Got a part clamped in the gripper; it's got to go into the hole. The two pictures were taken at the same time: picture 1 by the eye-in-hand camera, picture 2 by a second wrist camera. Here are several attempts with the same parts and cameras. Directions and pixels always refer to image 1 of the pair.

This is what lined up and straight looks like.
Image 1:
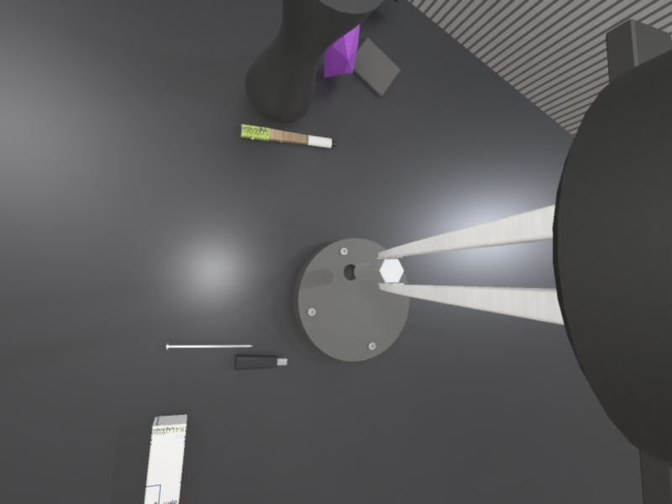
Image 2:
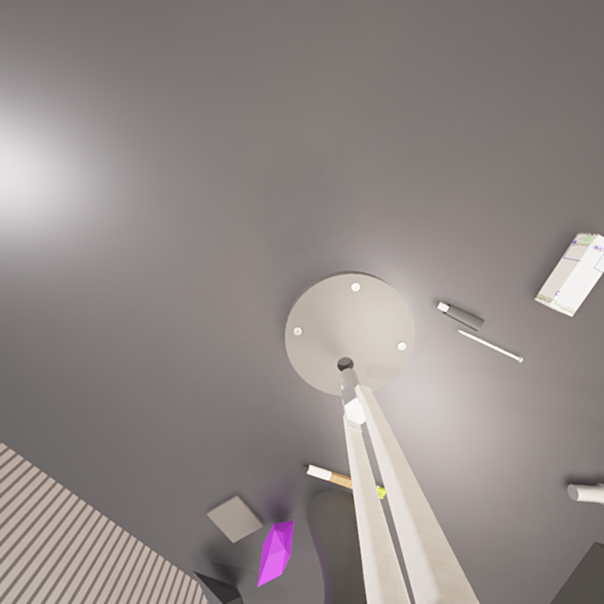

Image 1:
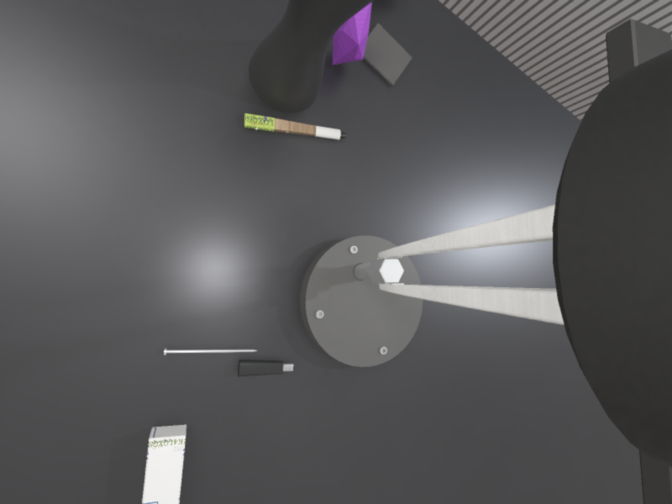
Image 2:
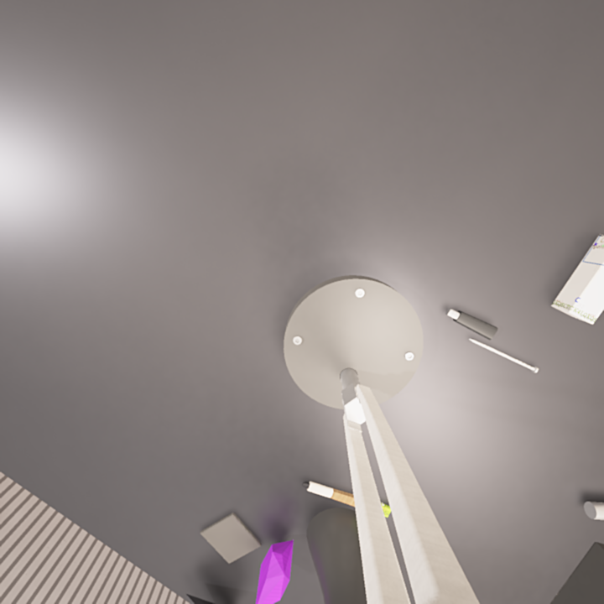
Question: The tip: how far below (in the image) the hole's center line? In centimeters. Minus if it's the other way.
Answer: 0.00
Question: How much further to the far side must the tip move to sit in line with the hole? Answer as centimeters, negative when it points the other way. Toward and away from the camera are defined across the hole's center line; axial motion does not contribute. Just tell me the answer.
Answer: 0.00
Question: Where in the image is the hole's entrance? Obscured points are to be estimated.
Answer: (361, 271)
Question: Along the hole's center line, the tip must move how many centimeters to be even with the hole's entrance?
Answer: 0.02 cm

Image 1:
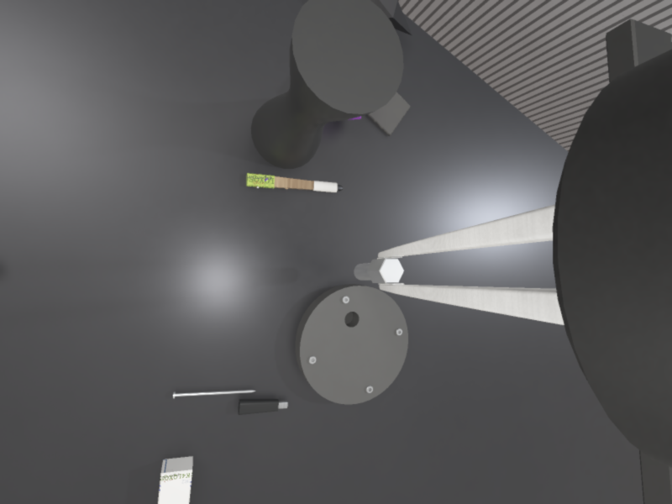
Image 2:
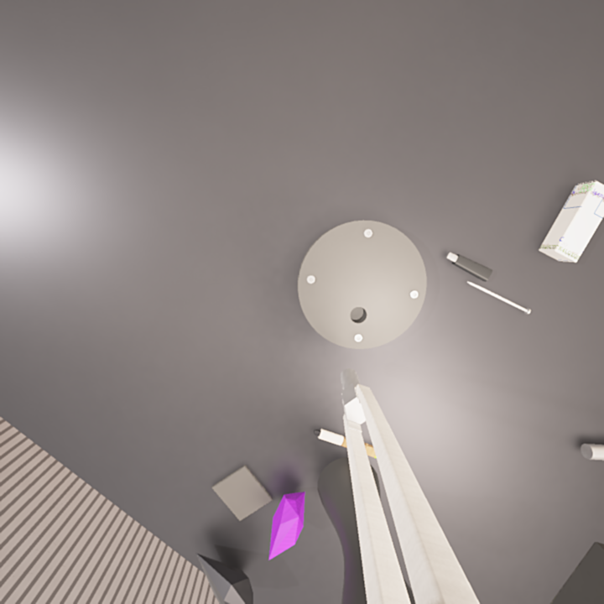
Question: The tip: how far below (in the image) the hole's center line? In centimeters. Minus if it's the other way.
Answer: -3.15
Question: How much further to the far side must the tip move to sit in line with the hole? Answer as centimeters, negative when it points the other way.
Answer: 1.38
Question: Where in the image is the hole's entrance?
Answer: (351, 319)
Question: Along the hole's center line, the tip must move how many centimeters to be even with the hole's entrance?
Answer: 2.03 cm

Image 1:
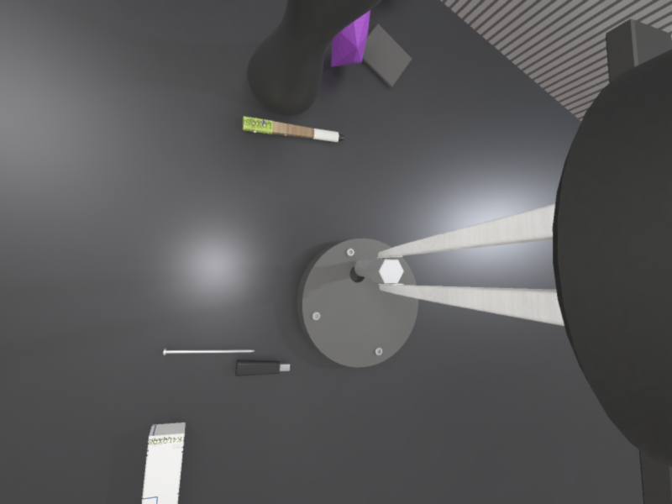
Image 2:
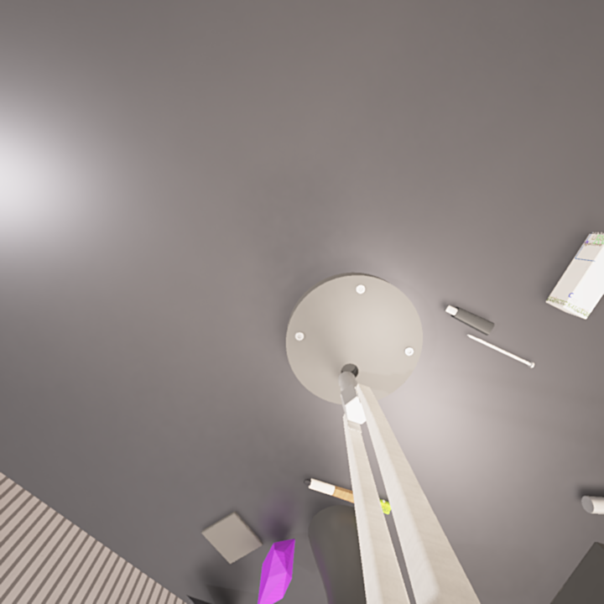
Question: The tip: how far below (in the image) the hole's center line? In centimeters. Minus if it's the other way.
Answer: -0.39
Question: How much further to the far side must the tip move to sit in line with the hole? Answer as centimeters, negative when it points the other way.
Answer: -0.11
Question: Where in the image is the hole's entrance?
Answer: (357, 274)
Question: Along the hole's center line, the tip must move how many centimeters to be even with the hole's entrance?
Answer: 0.40 cm
